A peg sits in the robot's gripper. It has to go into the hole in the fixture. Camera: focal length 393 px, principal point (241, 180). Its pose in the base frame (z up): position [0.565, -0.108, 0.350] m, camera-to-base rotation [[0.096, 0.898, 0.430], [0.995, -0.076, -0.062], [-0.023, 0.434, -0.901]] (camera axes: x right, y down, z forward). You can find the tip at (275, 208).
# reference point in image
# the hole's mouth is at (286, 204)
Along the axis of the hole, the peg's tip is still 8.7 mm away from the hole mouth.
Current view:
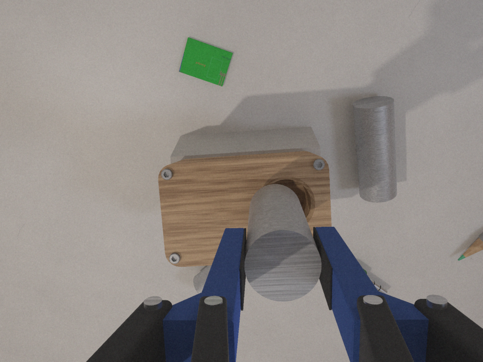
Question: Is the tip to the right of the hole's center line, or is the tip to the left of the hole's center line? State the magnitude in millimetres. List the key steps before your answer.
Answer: Tip at (275, 208), hole at (286, 204)
Gap along the axis ≈ 8.7 mm
Pushed straight in, it lands at (274, 205)
Its miss has a component of 12.2 px left
Scale that way ≈ 1.82 px/mm
Offset = 12.2 / 1.82 = 6.7 mm
=> left, 6.7 mm
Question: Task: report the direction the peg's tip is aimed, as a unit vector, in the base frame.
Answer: [0.23, 0.00, -0.97]
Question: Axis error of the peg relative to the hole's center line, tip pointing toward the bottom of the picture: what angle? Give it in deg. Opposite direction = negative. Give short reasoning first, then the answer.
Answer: Tip at (275, 208)
50 mm back along its center line: (279, 243)
If it were straight, that would be at (279, 232)
The difference has a component of 11.0 px toward the bottom of the picture
At about 2.4 px/mm, that's 11.0 / 2.4 = 4.6 mm
Its tail end leans asin(4.6 / 50) = 5° that way, so its tip points toward the top of the picture
=> -5
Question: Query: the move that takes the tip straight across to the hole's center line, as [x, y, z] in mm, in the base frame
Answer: [-0.4, 6.7, -0.2]
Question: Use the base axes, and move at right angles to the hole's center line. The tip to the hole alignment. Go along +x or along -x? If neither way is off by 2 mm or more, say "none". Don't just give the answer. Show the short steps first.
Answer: Move right ≈ 6.7 mm, along [0.08, 1.00, 0.02]
Move toward the bottom of the picture ≈ -0.9 mm, along [0.94, -0.08, 0.32]
x: 6.7 × 0.08 + -0.9 × 0.94 = -0.3 mm
=> none
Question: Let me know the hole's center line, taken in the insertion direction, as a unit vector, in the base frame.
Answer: [0.32, 0.00, -0.95]
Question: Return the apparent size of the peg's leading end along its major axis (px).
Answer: 51 px
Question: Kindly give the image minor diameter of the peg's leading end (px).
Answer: 49 px
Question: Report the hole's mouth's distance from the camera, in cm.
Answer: 21.9 cm
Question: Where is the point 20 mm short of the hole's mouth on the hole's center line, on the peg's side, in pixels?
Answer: (289, 211)
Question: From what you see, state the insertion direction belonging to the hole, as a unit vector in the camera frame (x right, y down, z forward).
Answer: [0.05, -0.12, 0.99]
